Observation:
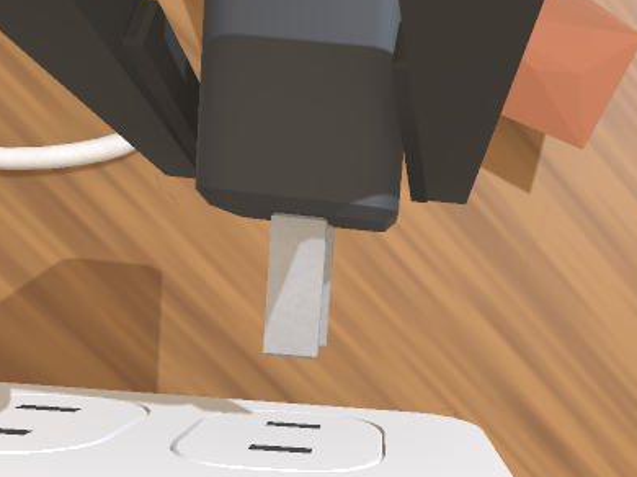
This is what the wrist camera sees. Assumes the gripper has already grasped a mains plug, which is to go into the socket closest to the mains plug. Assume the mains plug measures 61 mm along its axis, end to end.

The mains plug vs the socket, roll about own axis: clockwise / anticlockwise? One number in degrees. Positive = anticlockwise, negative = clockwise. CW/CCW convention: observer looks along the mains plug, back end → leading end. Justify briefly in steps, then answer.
Across its leading end, its midline runs from [272, 349] to [321, 353]
Matched to the socket, that would run from [272, 349] to [321, 353]
So it's rolled about 0°
So: 0

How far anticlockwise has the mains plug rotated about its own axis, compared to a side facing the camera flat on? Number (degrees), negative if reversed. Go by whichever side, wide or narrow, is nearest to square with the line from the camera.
-6

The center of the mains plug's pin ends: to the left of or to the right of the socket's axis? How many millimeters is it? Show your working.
Leading end at [297, 351], socket at [287, 436]
Gap along the axis ≈ 10.4 mm
Pushed straight in, it lands at [291, 429]
Its miss has a component of 3.6 px to the right
Scale that way ≈ 8.0 px/mm
Offset = 3.6 / 8.0 = 0.4 mm
So: right, 0.4 mm

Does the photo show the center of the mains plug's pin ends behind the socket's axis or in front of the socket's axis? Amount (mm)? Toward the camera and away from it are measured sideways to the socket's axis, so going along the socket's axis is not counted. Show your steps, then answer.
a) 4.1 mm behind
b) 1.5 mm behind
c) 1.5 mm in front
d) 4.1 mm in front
Leading end at [297, 351], socket at [287, 436]
Gap along the axis ≈ 10.4 mm
Pushed straight in, it lands at [291, 429]
Its miss has a component of 7.4 px away from the viewer
Scale that way ≈ 1.82 px/mm
Offset = 7.4 / 1.82 = 4.1 mm
So: a

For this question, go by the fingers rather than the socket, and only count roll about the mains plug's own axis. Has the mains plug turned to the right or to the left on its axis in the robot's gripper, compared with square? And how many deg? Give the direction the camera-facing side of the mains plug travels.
right, 10°

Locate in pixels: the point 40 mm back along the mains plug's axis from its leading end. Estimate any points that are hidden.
[319, 27]

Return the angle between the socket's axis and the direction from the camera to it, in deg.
76°

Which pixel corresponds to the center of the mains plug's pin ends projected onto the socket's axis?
[293, 354]
